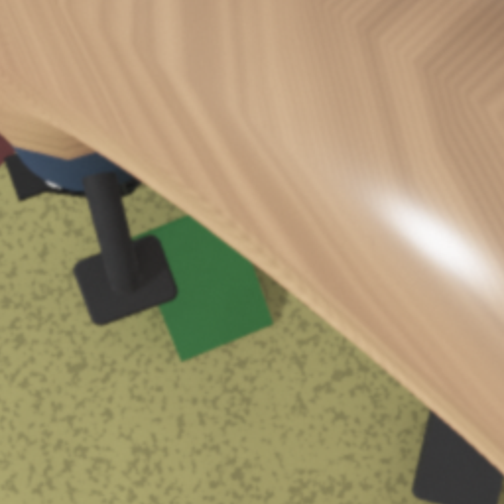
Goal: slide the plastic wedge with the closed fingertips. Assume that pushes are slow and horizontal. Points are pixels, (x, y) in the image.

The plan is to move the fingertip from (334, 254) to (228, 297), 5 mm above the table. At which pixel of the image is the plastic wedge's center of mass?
(197, 268)

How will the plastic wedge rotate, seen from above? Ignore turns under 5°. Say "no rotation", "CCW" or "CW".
CW
